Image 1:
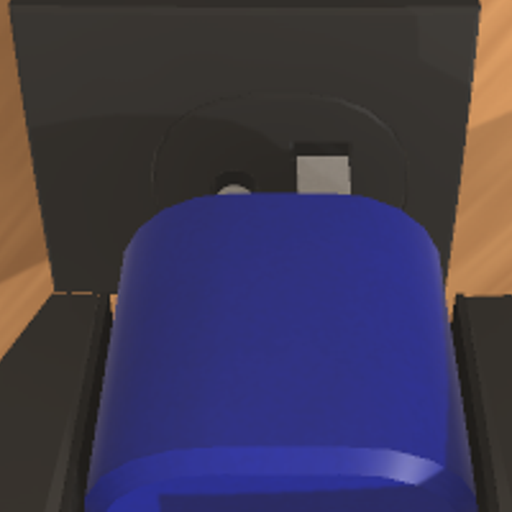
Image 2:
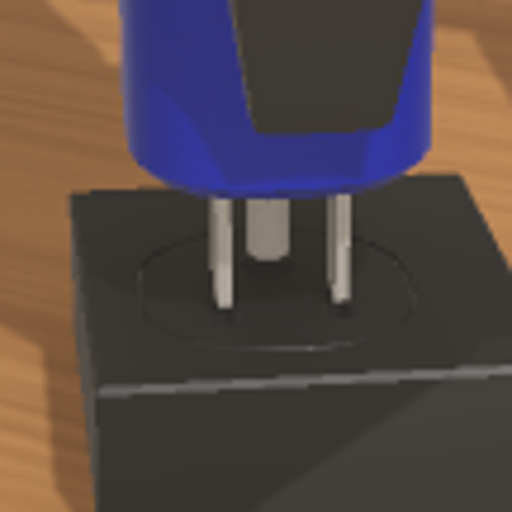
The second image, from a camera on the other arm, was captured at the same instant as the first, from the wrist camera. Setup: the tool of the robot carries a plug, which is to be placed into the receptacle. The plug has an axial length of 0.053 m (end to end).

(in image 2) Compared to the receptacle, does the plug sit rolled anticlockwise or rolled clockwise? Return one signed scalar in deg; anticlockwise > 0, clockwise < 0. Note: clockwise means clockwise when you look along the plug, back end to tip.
0
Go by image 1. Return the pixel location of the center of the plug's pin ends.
(281, 197)
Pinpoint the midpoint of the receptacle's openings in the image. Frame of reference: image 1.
(280, 189)
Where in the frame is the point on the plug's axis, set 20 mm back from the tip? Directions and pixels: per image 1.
(281, 310)
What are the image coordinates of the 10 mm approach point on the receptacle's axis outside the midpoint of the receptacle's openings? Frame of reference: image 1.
(279, 242)
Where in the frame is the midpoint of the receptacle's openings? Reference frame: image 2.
(274, 287)
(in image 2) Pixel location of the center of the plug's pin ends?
(274, 275)
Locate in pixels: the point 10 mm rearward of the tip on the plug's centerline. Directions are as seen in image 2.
(273, 191)
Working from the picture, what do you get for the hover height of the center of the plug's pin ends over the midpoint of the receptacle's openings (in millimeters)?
1.5
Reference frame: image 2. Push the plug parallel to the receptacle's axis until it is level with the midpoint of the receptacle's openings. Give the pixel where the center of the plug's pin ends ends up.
(274, 287)
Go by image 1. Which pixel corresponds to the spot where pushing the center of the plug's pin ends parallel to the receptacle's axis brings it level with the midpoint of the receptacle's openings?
(281, 189)
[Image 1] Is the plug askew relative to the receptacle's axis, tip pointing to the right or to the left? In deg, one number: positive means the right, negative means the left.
0
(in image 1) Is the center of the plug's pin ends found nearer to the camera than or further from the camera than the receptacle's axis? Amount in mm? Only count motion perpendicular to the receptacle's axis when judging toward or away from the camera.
0.0 mm
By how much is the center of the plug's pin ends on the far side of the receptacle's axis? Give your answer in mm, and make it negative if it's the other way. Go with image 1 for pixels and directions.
0.0
